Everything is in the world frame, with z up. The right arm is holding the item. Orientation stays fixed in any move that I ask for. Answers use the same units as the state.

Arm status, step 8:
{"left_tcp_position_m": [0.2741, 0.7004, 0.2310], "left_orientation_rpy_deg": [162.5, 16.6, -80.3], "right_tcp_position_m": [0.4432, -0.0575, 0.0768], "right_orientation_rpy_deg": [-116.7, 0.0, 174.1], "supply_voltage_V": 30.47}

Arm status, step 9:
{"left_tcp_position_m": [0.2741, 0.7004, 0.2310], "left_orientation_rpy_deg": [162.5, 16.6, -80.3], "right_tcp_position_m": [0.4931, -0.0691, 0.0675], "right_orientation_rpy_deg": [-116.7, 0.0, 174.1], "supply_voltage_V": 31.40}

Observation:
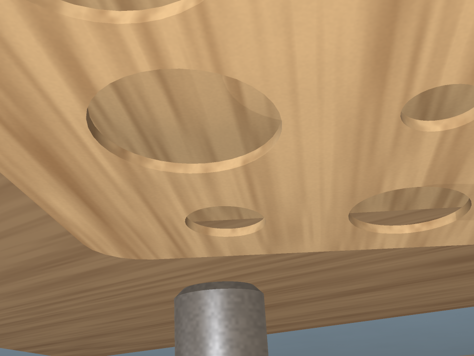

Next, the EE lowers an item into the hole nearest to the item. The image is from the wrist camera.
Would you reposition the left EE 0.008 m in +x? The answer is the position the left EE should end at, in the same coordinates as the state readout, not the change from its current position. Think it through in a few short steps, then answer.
Now at [0.2741, 0.7004, 0.2310]
Move by [0.0080, 0.0000, 0.0000]
x: 0.2741 + 0.0080 = 0.2821
y: 0.7004 + 0.0000 = 0.7004
z: 0.2310 + 0.0000 = 0.2310
Answer: [0.2821, 0.7004, 0.2310]
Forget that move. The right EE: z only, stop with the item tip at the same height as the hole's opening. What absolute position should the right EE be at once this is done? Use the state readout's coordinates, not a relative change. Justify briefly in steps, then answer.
Now at [0.4931, -0.0691, 0.0675]
Move by [0.0000, 0.0000, -0.0211]
x: 0.4931 + 0.0000 = 0.4931
y: -0.0691 + 0.0000 = -0.0691
z: 0.0675 - 0.0211 = 0.0464
Answer: [0.4931, -0.0691, 0.0464]
